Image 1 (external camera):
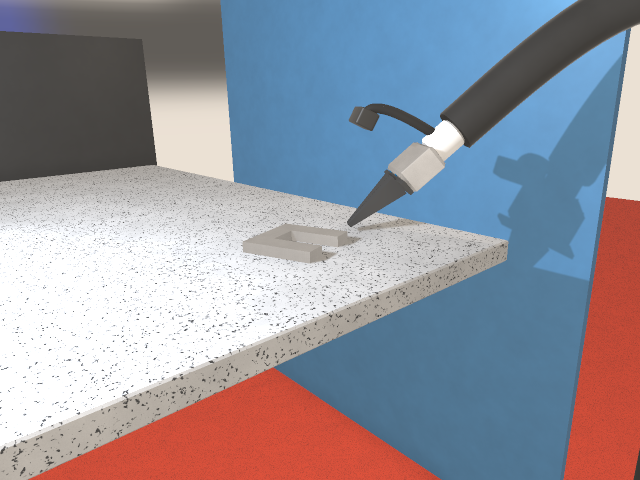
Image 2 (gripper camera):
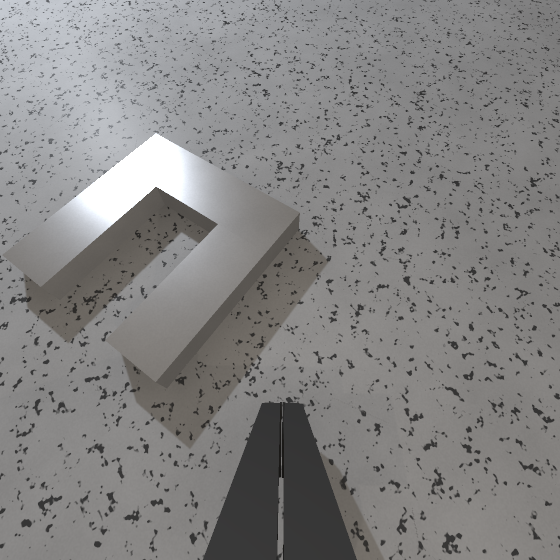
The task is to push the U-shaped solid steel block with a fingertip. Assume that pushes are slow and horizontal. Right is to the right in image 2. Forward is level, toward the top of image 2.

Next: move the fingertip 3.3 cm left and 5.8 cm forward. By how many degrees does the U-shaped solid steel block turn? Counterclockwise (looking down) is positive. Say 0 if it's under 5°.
0

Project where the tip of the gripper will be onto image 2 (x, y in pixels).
(210, 274)
